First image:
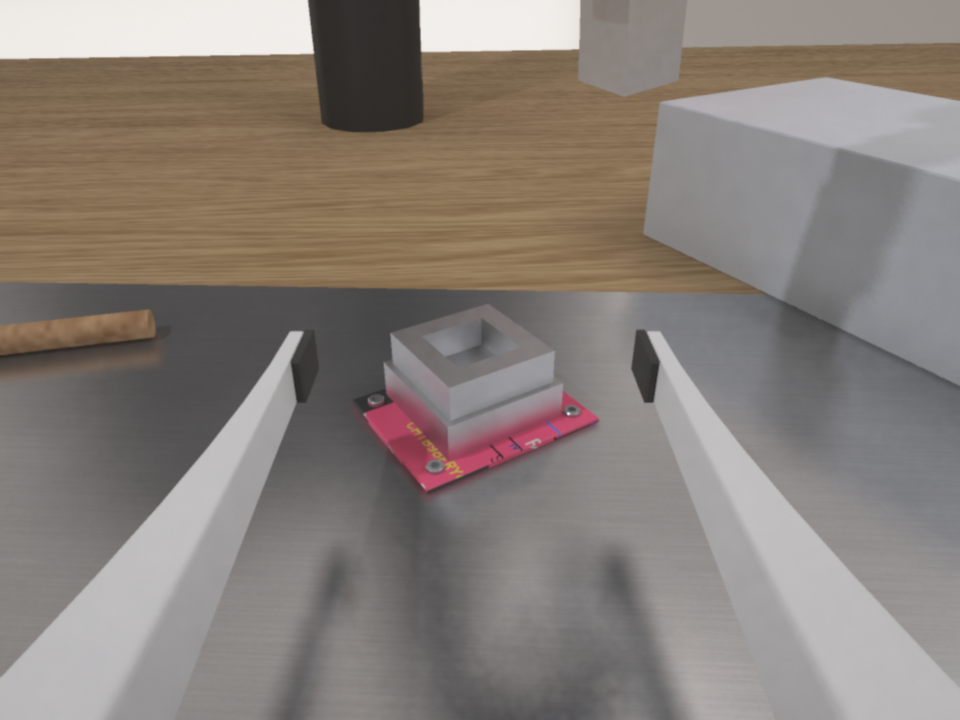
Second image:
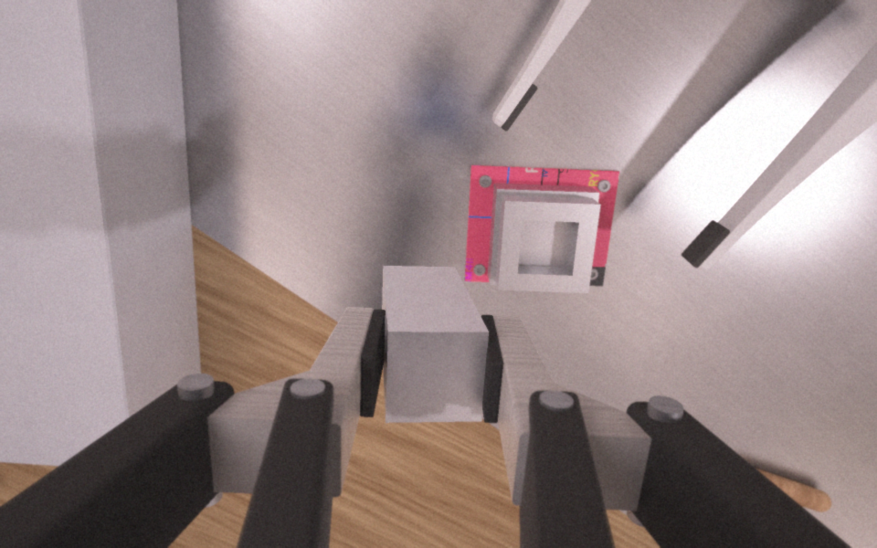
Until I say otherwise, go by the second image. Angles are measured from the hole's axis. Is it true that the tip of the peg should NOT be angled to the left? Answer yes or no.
yes
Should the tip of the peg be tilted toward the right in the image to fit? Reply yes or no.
yes
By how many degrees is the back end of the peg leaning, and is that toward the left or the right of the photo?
7°, toward the right.
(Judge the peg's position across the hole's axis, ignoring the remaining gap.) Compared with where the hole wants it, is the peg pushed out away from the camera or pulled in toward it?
Pulled in
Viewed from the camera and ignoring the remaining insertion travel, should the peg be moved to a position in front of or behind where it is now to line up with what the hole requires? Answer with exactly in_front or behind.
behind
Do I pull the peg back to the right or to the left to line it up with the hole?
right
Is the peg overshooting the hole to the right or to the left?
left
